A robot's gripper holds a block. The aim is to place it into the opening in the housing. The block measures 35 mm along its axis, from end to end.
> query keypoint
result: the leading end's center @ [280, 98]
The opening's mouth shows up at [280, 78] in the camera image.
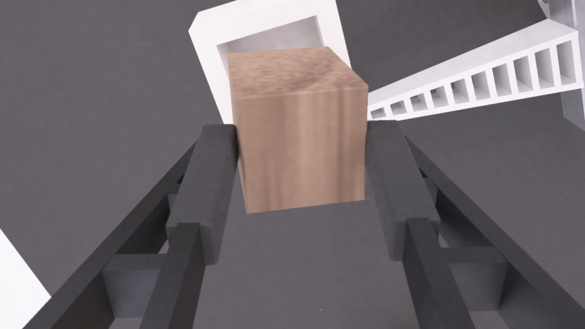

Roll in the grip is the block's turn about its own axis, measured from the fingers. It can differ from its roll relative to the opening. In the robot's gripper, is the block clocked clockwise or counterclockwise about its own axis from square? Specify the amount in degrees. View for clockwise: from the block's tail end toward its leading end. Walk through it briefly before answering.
Across its leading end, its midline runs from [232, 102] to [326, 94]
Square in the fingers, that would run from [232, 102] to [326, 94]
So it's rolled about 0°
Answer: 0°

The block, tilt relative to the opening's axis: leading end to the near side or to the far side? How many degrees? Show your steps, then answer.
If it were straight, the block would be seen about 21° from end-on
It's seen about 20° from end-on
Its tail end leans 21 - 20 = 1° to the near side, so its leading end points to the far side
Answer: Far side, 1°

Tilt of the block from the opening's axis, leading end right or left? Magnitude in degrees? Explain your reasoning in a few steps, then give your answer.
Leading end at [280, 98]
30 mm back along its center line: [300, 142]
If it were straight, that would be at [284, 148]
The difference has a component of 16.5 px right
At about 4.72 px/mm, that's 16.5 / 4.72 = 3.5 mm
Its tail end leans asin(3.5 / 30) = 7° that way, so its leading end points left
Answer: Left, 7°

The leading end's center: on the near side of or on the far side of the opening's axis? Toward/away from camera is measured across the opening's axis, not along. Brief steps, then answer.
Leading end at [280, 98], opening at [280, 78]
Gap along the axis ≈ 9.9 mm
Pushed straight in, it lands at [278, 85]
Its miss has a component of 6.9 px to the far side
Scale that way ≈ 3.42 px/mm
Offset = 6.9 / 3.42 = 2.0 mm
Answer: Far side

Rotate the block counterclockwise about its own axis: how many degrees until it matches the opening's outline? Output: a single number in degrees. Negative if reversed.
14

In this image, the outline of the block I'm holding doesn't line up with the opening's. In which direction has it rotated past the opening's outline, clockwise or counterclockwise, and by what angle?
Clockwise, 14°.
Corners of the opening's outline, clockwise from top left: [216, 45], [316, 14], [340, 109], [248, 135]
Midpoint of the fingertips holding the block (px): [300, 139]
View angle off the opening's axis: 19°
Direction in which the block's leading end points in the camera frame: [-0.17, -0.43, 0.89]
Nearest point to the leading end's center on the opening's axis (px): [282, 90]
